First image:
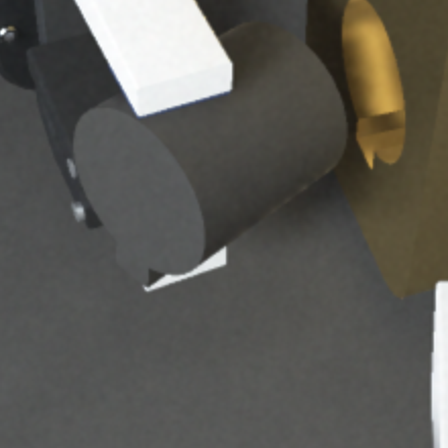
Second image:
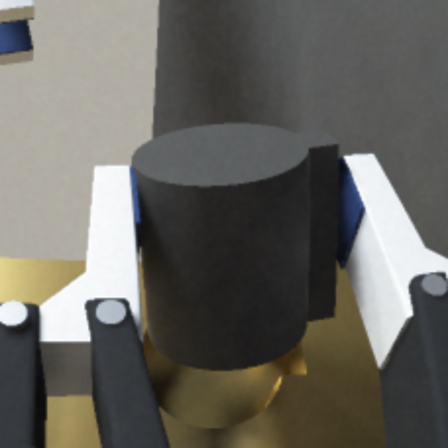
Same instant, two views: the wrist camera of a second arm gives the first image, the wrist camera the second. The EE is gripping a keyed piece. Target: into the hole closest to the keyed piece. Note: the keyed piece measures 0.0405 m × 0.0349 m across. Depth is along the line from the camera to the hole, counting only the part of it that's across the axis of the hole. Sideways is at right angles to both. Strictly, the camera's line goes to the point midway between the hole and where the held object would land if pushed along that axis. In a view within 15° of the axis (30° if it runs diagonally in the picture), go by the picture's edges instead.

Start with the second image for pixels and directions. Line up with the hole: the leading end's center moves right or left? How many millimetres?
0 mm

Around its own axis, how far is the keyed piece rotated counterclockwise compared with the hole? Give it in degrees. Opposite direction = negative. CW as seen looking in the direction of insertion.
1.3

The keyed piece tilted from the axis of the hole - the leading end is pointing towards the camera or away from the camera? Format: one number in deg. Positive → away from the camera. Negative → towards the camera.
-24.1

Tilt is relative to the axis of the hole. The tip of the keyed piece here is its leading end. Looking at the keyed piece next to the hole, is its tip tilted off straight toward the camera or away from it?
Its tip is tilted off toward the camera.

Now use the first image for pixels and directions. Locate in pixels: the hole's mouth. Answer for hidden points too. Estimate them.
(371, 80)

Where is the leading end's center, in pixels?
(280, 100)

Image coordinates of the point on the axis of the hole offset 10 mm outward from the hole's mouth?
(326, 90)

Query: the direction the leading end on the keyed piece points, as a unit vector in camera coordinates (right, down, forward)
[0.66, -0.44, 0.61]

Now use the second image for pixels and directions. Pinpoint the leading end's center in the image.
(227, 322)

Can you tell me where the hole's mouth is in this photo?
(211, 360)

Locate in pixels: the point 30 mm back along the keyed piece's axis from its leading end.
(222, 197)

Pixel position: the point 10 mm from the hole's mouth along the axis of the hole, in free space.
(219, 342)

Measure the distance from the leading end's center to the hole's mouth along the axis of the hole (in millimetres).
20 mm

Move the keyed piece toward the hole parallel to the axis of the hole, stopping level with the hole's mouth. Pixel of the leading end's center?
(211, 360)

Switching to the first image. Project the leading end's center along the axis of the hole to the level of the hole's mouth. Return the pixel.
(371, 80)
